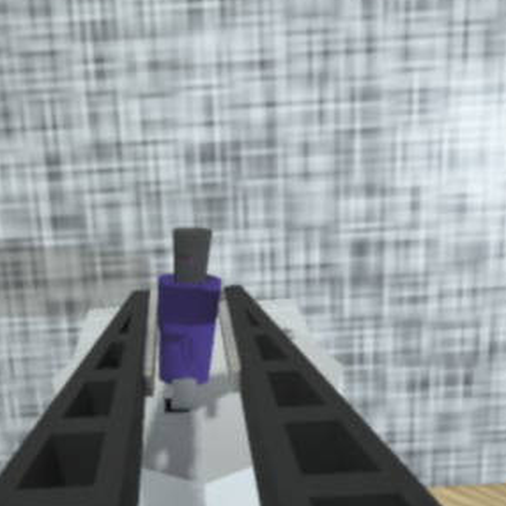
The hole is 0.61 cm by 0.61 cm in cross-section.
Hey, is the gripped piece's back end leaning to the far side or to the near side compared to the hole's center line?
near side
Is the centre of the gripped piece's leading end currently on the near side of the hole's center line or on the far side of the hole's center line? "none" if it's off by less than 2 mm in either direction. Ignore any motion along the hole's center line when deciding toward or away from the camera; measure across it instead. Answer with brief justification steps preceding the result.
Tip at (182, 400), hole at (177, 405)
Gap along the axis ≈ 1.9 mm
Pushed straight in, it lands at (182, 406)
Its miss has a component of 2.2 px to the near side
Scale that way ≈ 2.41 px/mm
Offset = 2.2 / 2.41 = 0.9 mm
Answer: none
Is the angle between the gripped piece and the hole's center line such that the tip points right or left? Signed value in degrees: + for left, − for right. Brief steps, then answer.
Tip at (182, 400)
50 mm back along its center line: (192, 239)
If it were straight, that would be at (171, 213)
The difference has a component of 17.7 px right
At about 4.38 px/mm, that's 17.7 / 4.38 = 4.0 mm
Its back end leans asin(4.0 / 50) = 5° that way, so its tip points left
Answer: 5
